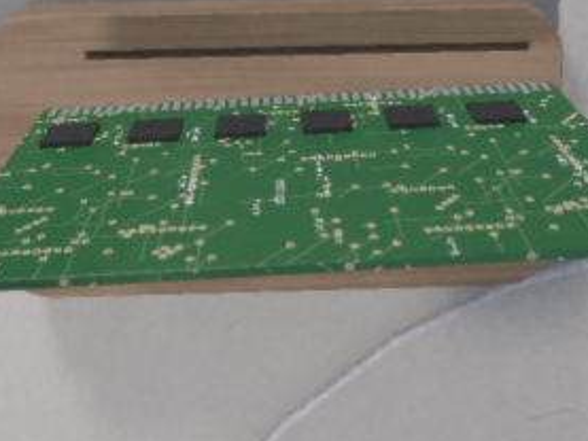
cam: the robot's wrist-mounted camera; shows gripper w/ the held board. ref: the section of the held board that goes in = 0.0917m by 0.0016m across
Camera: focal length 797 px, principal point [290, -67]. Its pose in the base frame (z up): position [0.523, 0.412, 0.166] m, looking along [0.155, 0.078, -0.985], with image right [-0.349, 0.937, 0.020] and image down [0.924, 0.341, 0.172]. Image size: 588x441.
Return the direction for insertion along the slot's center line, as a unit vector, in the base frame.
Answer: [0.00, 0.00, -1.00]

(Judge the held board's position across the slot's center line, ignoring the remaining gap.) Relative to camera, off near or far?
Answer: Far

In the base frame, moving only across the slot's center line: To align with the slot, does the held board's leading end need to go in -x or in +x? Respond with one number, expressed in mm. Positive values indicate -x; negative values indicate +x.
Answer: 2.9

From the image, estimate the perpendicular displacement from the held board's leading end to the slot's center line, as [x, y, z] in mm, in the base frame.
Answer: [-2.9, 1.9, 0.0]

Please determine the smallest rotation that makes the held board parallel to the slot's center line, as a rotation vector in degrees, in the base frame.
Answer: [0, 0, 0]

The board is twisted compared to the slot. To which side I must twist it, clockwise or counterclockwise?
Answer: Clockwise

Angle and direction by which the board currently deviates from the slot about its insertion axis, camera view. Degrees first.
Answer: 2° counterclockwise
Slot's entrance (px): [309, 51]
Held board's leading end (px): [298, 99]
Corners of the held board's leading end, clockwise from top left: [57, 107], [538, 82], [537, 90], [58, 116]
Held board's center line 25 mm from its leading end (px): [304, 161]
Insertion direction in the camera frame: [-0.02, -0.17, 0.98]
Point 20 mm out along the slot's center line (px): [313, 86]
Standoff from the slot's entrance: 20.9 mm
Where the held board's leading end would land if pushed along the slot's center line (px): [295, 61]
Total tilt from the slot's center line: 0°
